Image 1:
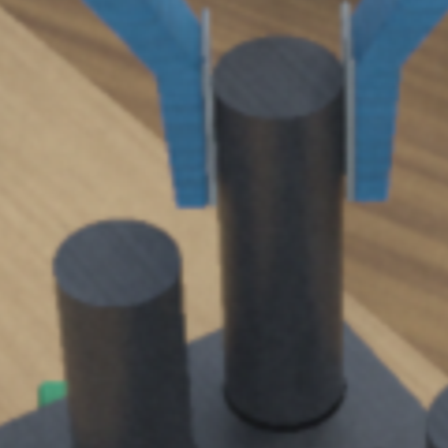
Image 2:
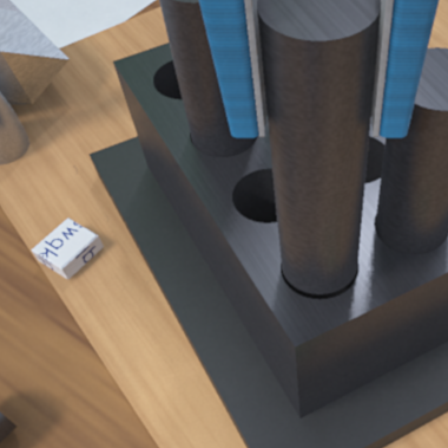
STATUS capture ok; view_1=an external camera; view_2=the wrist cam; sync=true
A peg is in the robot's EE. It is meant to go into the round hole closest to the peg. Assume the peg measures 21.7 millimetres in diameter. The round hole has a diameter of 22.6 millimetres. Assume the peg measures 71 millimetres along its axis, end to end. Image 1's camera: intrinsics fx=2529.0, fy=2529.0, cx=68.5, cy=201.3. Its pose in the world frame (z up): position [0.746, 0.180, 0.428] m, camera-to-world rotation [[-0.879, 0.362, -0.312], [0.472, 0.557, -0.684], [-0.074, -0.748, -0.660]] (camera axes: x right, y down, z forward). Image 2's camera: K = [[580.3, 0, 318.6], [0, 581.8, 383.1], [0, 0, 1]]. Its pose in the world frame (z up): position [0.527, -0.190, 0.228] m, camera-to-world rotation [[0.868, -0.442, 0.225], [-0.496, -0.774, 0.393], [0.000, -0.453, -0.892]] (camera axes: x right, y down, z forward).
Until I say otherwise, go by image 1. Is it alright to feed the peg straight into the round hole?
Yes. It's lined up and straight, so push it straight in.
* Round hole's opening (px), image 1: (284, 388)
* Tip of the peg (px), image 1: (284, 380)
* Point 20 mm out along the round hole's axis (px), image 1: (282, 309)
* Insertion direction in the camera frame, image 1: [0.07, 0.75, 0.66]
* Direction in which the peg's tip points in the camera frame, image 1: [0.07, 0.75, 0.66]
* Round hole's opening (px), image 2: (319, 266)
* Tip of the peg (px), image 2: (319, 262)
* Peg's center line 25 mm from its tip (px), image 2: (319, 197)
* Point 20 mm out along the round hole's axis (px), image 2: (319, 217)
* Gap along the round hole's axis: 1.9 mm
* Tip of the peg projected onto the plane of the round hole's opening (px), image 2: (319, 266)
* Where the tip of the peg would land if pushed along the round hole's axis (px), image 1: (284, 388)
